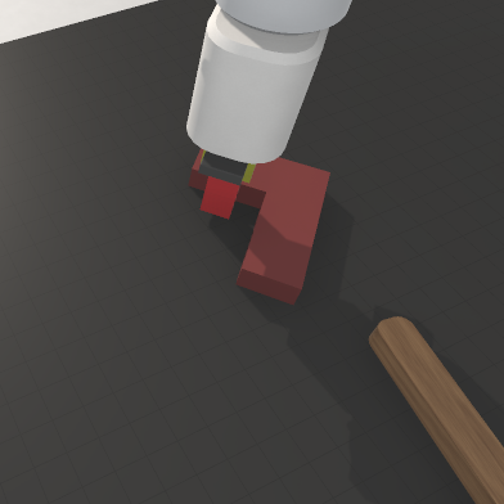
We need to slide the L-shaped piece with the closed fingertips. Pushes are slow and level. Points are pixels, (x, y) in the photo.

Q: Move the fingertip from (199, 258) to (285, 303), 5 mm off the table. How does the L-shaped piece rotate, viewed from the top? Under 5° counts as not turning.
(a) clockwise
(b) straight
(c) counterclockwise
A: c
